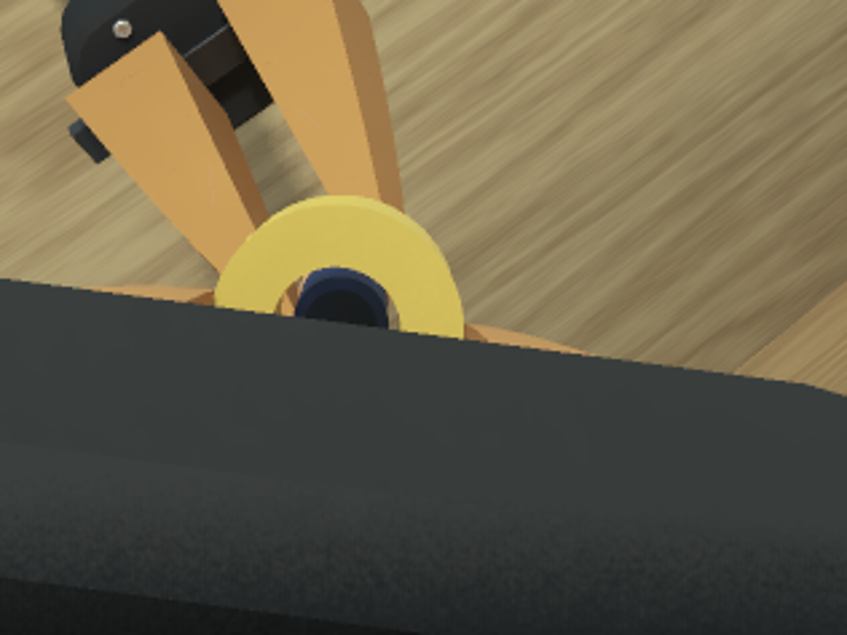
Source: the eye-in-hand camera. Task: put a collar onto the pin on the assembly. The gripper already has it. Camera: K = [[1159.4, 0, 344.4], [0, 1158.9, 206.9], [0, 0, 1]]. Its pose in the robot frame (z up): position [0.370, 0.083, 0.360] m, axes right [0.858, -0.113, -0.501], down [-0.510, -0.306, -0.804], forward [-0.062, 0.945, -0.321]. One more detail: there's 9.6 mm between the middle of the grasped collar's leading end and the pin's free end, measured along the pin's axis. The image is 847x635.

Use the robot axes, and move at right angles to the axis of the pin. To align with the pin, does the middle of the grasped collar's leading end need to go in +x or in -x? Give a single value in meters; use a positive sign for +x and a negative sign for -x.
-0.0026

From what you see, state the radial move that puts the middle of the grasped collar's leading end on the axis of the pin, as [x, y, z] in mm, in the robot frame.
[-2.6, -1.0, -3.6]

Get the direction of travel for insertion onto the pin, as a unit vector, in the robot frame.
[0.00, 0.97, -0.26]

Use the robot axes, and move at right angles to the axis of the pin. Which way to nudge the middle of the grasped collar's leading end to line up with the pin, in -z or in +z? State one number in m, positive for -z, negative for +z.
0.0036

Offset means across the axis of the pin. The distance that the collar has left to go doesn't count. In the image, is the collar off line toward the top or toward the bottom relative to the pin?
Toward the top

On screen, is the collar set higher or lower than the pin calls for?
higher

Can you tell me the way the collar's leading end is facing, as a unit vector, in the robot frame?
[0.02, 0.96, -0.26]
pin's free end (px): (340, 326)
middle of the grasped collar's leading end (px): (340, 310)
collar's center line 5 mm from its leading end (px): (339, 316)
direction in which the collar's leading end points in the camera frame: [0.04, -0.09, 0.99]
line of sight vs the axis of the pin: 11°
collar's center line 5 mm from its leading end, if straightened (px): (340, 316)
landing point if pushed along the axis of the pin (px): (342, 300)
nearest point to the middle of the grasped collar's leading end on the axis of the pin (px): (338, 337)
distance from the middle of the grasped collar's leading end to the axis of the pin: 0.0046 m
